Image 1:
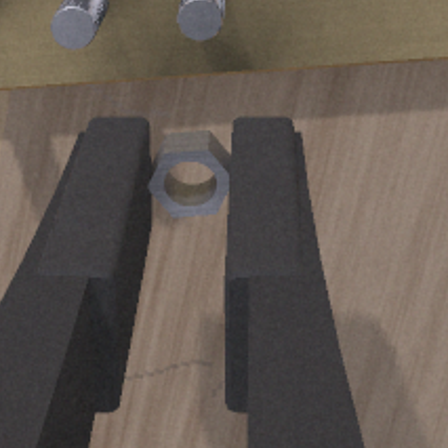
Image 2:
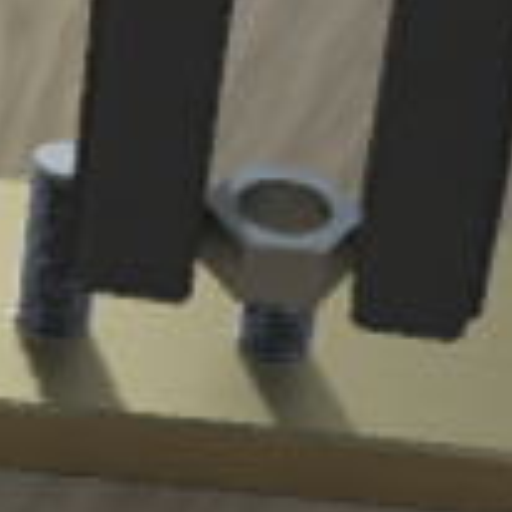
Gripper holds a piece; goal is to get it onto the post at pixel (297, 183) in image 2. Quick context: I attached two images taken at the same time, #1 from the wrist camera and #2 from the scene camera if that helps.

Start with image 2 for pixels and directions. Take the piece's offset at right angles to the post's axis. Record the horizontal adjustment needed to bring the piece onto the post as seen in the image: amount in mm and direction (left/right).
0.7 mm right
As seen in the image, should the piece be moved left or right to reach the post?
Right
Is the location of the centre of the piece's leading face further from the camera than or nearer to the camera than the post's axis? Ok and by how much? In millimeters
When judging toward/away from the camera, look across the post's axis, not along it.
nearer, 18.7 mm
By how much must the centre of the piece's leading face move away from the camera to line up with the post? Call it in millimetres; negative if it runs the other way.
+18.7
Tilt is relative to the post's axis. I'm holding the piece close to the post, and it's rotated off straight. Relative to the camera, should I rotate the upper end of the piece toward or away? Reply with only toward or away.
away
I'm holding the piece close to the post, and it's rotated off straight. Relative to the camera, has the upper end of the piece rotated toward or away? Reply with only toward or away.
toward
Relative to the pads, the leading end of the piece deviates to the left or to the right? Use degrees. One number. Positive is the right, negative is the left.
0
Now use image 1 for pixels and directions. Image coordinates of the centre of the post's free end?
x=200, y=19
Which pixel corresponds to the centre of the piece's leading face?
x=192, y=162
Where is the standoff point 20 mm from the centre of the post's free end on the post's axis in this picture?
x=191, y=69
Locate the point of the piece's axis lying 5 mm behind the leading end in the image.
x=190, y=183
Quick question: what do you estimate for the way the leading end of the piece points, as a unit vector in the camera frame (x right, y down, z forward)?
[-0.01, -0.39, 0.92]
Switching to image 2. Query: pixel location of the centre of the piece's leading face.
x=274, y=267
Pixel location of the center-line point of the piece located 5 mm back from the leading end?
x=283, y=207
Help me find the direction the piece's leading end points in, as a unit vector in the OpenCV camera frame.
[-0.18, 0.82, 0.55]
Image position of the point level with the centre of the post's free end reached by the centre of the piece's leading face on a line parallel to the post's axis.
x=270, y=294
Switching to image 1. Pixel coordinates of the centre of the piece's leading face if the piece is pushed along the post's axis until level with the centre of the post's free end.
x=193, y=156
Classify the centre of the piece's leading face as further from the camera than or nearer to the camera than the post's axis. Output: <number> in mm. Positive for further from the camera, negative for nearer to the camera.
+18.6
